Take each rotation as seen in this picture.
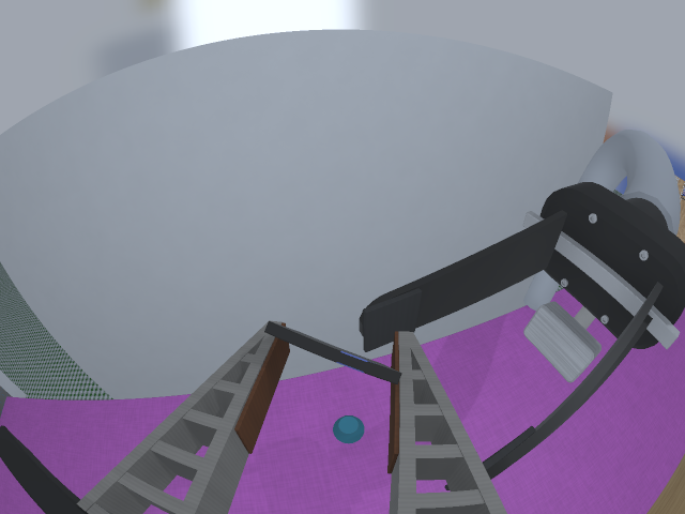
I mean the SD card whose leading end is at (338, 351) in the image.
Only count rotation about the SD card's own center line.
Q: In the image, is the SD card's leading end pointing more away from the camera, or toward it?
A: Away
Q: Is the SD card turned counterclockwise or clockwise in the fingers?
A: Clockwise
